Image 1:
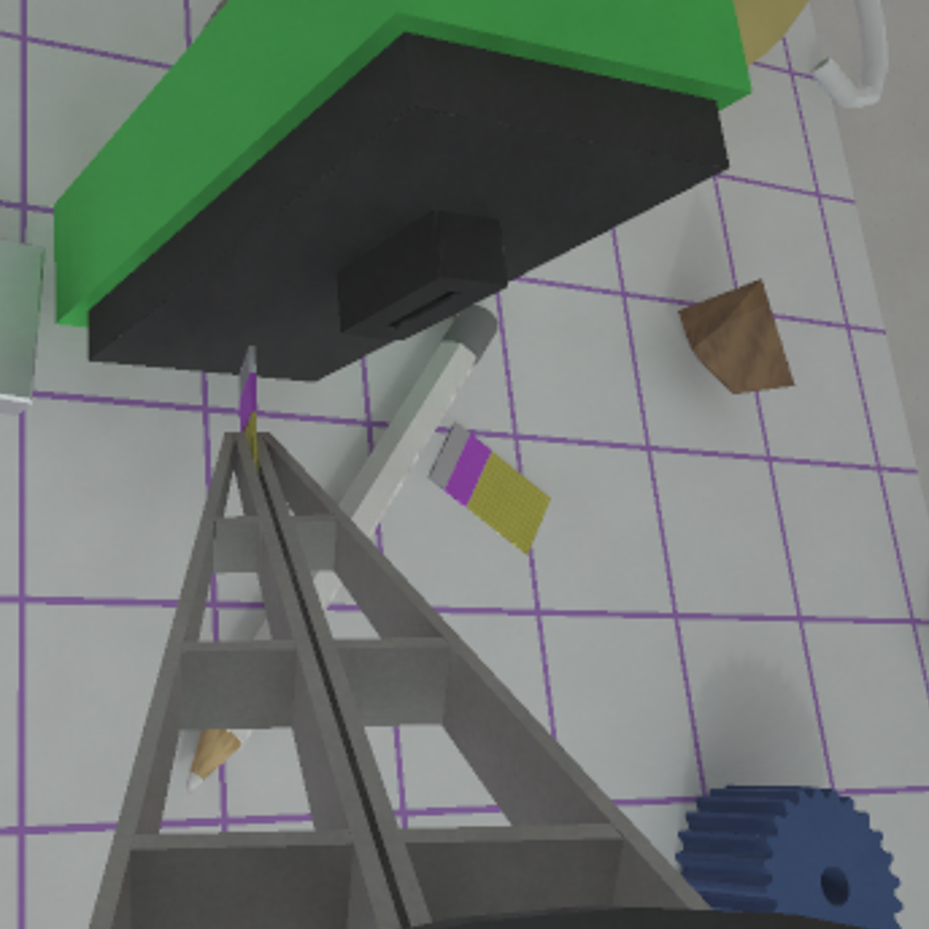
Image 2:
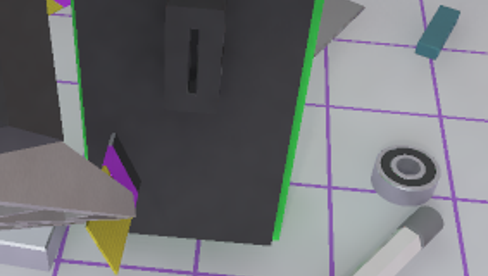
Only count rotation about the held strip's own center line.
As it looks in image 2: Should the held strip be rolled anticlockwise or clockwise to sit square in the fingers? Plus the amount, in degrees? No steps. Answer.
0 degrees
